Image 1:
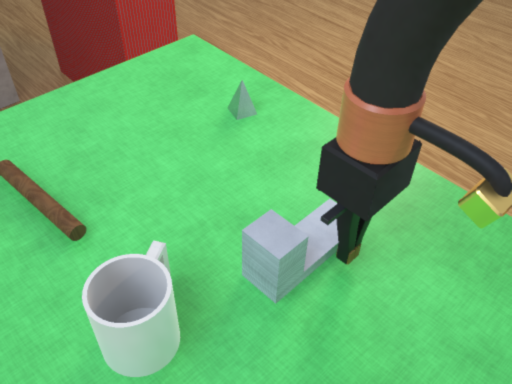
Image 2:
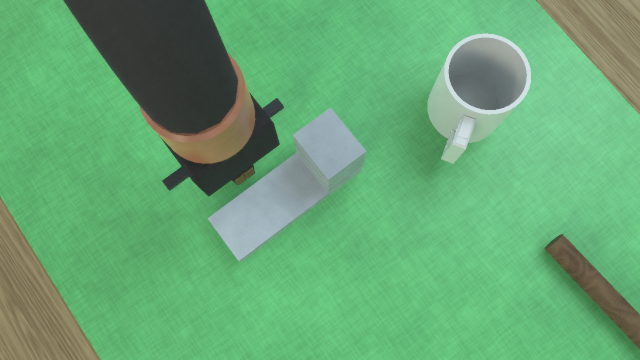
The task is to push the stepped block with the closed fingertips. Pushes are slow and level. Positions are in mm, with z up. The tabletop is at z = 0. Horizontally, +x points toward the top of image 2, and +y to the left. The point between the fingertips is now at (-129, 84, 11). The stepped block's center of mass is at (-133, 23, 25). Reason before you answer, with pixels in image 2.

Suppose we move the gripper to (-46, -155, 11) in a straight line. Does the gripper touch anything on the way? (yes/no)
Path of the gripper's tip: (241, 172) to (497, 86)
Height above the table: 11 mm to 11 mm
After 27 mm, a finger hits the stepped block at (282, 163).
Answer: yes
